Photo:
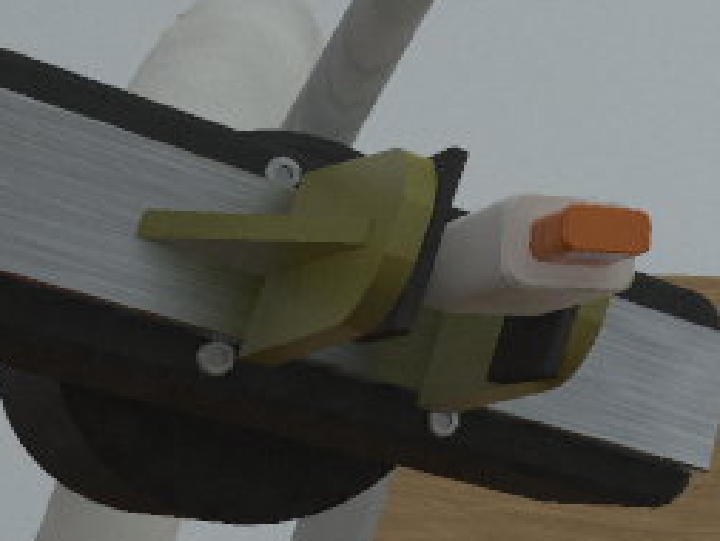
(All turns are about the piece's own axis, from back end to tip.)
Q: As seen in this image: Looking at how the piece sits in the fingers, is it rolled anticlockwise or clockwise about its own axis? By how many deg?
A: Anticlockwise, 14.3 degrees

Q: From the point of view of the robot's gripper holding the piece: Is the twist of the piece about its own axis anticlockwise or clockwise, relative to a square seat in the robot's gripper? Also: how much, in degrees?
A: Clockwise, 14.3 degrees

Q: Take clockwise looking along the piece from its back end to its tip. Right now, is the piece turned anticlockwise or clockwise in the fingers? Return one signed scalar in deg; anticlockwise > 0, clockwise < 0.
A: -14.3

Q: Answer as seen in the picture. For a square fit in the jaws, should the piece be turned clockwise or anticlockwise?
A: Clockwise
